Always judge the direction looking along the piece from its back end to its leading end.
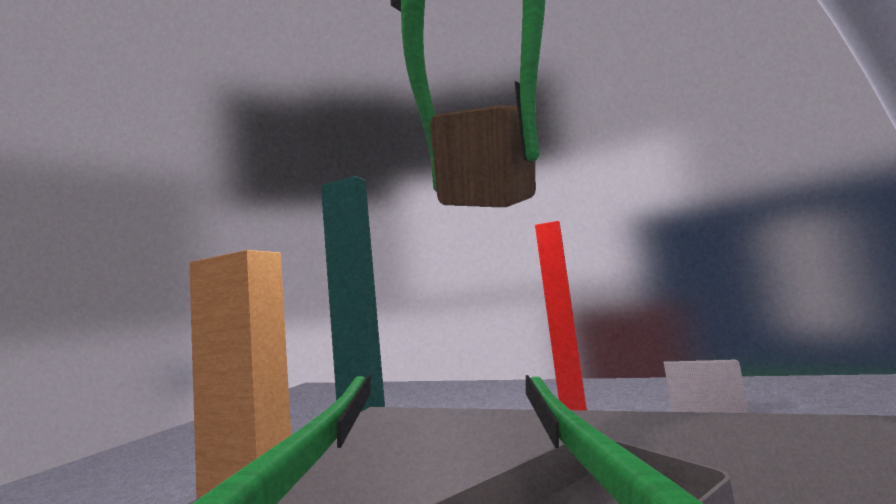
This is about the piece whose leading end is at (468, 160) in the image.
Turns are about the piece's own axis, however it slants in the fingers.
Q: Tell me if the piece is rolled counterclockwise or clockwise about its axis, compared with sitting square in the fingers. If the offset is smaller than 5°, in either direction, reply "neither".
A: counterclockwise
